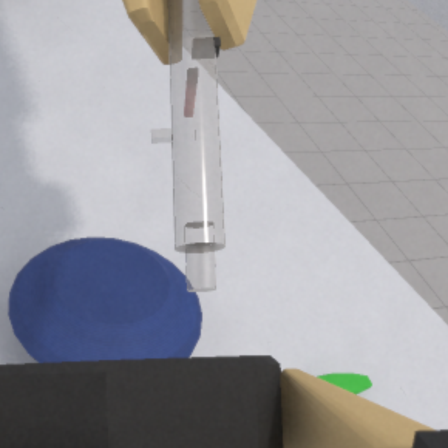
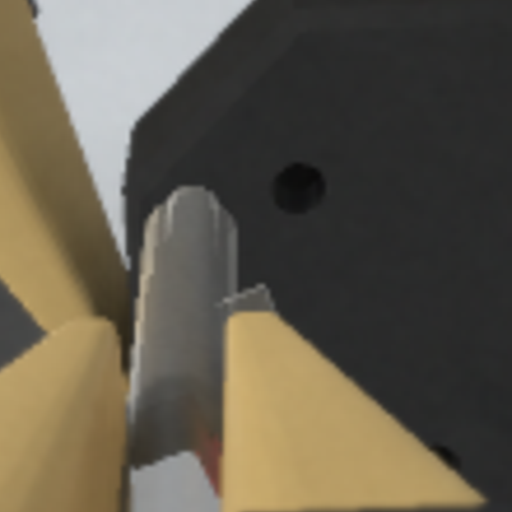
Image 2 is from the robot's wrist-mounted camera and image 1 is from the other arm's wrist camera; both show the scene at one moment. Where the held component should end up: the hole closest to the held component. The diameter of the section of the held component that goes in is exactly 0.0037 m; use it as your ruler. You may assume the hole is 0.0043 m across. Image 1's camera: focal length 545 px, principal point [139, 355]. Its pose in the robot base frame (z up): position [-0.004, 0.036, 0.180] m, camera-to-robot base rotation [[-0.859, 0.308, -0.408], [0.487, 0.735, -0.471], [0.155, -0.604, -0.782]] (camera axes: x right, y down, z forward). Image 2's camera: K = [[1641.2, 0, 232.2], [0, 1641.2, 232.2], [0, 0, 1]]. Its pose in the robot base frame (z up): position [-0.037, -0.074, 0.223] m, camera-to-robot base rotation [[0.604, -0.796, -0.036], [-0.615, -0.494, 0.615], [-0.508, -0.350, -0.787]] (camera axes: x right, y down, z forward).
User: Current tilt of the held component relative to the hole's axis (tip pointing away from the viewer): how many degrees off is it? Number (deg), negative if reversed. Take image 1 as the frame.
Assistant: 0

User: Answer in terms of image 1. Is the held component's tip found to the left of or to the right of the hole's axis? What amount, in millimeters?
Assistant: Right, 7 mm

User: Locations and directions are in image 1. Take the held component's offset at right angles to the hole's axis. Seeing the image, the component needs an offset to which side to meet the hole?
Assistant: The left

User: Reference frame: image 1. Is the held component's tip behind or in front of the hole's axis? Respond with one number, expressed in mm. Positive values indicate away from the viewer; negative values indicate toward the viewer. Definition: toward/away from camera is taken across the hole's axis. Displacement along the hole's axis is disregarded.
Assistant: -5

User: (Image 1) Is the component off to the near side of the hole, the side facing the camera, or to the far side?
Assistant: near
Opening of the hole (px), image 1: [152, 359]
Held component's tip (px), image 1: [201, 290]
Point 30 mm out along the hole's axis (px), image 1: [144, 140]
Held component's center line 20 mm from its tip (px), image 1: [195, 133]
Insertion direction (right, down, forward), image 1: [0.04, 1.00, -0.02]
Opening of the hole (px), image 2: [299, 189]
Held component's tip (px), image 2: [192, 208]
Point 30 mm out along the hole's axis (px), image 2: [317, 373]
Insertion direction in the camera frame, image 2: [0.00, -0.40, 0.92]
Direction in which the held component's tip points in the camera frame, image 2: [0.00, -0.40, 0.92]
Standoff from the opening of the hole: 8 mm
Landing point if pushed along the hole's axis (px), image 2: [195, 165]
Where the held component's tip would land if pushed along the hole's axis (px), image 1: [204, 356]
